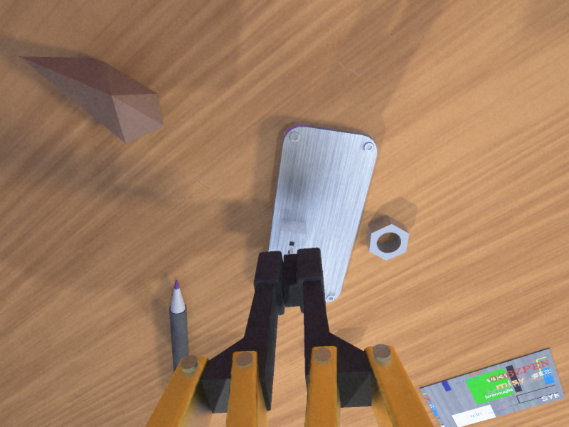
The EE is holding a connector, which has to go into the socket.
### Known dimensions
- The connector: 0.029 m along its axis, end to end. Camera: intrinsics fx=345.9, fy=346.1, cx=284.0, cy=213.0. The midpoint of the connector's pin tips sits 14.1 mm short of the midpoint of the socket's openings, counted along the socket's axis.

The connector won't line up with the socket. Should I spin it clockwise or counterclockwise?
Spin it 15° clockwise.

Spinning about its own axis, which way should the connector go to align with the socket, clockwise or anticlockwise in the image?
It should go clockwise.

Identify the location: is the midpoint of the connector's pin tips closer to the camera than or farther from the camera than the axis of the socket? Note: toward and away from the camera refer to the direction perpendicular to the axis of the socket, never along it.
closer

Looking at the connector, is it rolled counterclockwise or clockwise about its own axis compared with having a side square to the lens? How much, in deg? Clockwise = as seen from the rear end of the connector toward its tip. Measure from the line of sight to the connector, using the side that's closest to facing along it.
8 degrees counterclockwise

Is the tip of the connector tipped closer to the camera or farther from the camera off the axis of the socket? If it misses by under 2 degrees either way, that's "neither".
neither
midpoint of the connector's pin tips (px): [292, 253]
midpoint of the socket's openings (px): [290, 248]
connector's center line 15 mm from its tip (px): [292, 273]
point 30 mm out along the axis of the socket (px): [289, 286]
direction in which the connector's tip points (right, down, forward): [0.04, -0.45, 0.89]
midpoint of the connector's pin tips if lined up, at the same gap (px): [290, 264]
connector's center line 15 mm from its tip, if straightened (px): [292, 273]
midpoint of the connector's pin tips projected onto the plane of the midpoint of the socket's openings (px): [293, 238]
